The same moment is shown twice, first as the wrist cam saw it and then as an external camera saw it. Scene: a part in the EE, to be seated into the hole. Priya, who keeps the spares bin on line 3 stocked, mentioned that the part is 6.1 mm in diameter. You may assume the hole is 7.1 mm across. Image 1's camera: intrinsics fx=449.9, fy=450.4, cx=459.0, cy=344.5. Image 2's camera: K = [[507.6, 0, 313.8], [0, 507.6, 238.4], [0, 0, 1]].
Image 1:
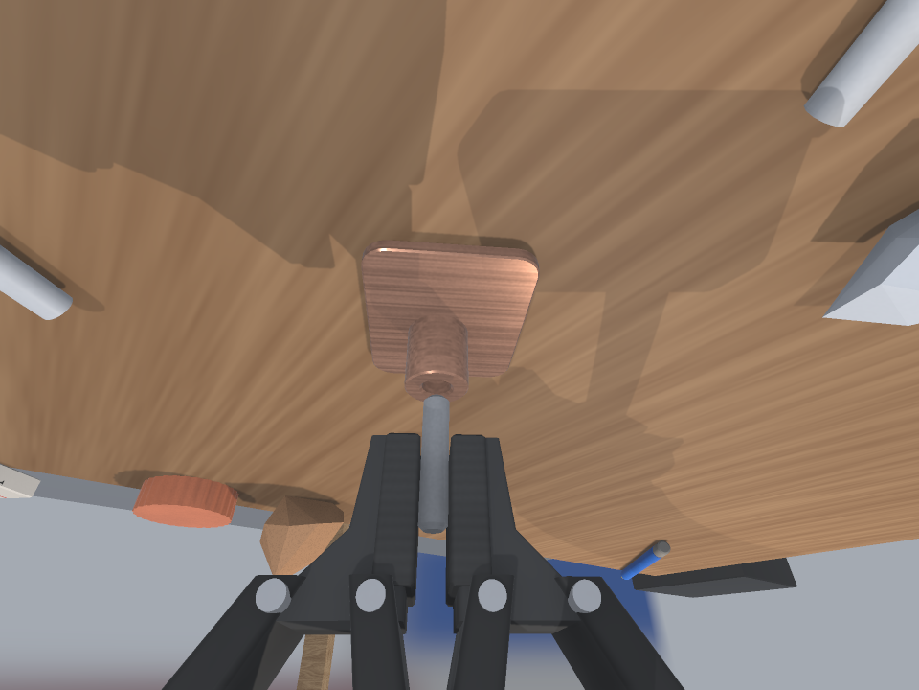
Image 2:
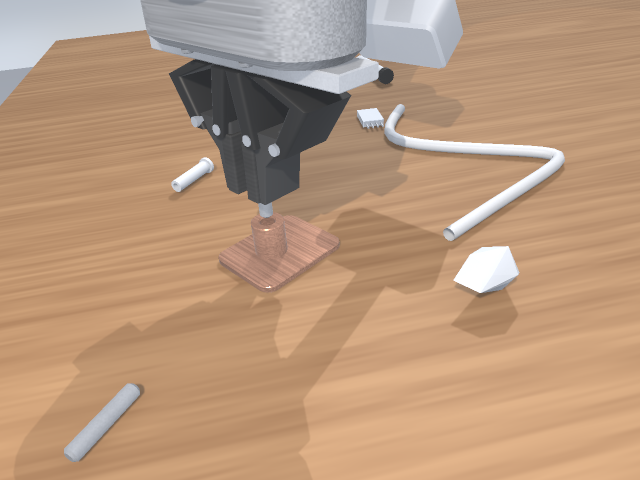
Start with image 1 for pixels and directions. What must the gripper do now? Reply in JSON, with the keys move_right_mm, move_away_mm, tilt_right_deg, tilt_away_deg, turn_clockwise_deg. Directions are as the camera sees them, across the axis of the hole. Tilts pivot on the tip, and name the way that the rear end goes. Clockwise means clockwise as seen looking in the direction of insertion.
{"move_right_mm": -0.1, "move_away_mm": 0.1, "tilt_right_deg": 0, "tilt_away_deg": 0, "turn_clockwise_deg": 0}
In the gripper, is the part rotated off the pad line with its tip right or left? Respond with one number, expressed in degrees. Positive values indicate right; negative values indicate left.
0.1
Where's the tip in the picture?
(436, 398)
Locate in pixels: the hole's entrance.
(436, 388)
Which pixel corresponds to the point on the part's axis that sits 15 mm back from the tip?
(434, 459)
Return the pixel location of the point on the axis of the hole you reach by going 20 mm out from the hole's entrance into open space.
(434, 470)
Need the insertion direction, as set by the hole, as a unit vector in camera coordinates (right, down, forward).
[0.00, -0.82, 0.58]
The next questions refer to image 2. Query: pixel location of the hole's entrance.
(267, 220)
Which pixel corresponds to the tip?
(266, 215)
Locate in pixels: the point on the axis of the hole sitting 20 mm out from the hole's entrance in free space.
(261, 182)
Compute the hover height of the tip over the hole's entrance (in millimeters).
2.6
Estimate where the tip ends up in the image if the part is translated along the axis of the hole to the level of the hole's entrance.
(267, 220)
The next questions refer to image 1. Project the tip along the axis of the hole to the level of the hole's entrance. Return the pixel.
(436, 388)
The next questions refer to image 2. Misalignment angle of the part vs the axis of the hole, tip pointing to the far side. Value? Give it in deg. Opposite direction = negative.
0.0
